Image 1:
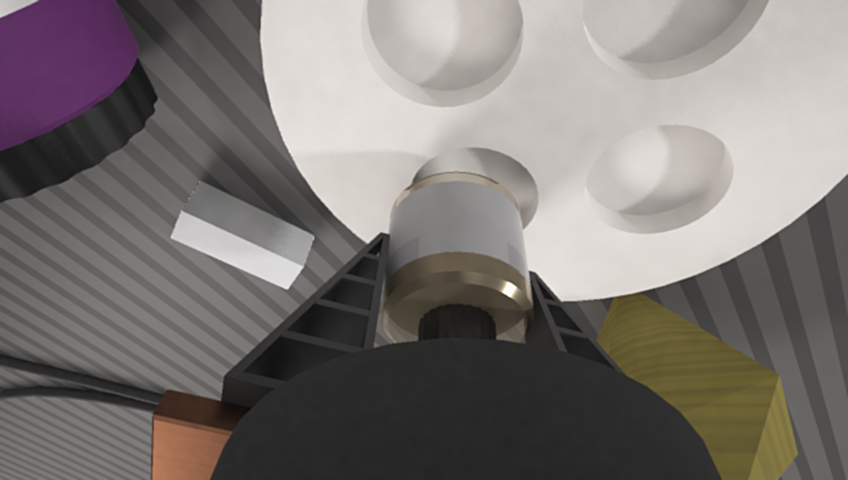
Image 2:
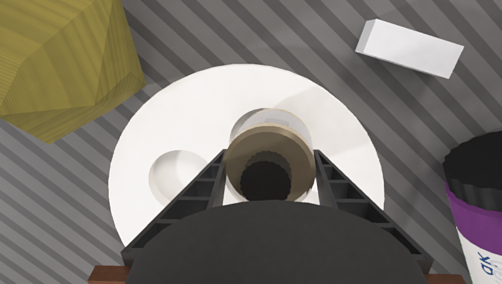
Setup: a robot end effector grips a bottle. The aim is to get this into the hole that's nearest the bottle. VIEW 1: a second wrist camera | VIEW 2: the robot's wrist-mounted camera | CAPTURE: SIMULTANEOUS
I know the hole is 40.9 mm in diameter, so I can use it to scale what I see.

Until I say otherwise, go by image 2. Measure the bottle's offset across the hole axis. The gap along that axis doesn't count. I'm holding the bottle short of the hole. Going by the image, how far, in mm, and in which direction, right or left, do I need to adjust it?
4.9 mm, left
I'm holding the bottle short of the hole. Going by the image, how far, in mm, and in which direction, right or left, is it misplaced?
4.9 mm, right
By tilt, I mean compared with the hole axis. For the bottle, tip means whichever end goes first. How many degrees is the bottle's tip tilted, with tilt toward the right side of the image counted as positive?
5°
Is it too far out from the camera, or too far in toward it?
Too far in toward the camera, 1.9 mm.
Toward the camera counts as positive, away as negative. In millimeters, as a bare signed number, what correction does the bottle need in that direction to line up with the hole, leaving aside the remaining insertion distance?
-1.9
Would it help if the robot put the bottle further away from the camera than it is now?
Yes
